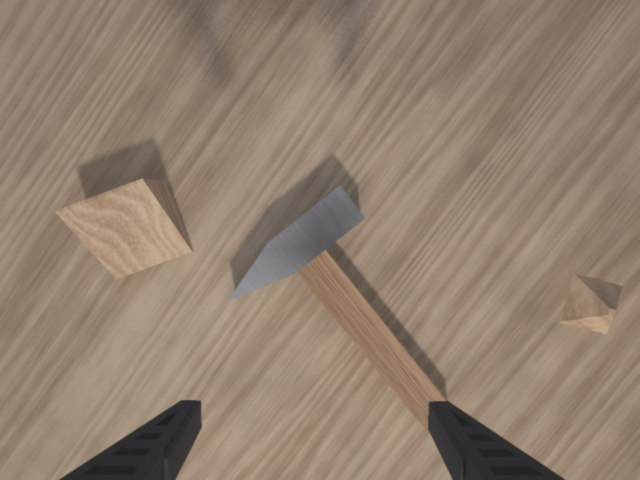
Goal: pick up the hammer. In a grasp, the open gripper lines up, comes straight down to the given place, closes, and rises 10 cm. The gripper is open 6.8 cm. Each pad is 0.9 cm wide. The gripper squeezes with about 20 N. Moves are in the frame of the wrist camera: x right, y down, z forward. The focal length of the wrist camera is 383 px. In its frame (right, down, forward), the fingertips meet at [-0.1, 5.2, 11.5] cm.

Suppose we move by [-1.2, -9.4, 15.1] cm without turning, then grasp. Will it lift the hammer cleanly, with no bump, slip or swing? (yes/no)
no
